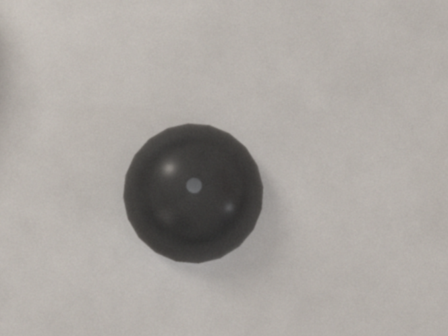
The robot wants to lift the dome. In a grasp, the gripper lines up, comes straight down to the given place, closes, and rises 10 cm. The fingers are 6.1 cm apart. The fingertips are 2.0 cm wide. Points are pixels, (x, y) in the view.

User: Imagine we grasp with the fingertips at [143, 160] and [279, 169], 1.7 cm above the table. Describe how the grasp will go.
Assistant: A finger hits the dome on the way in.
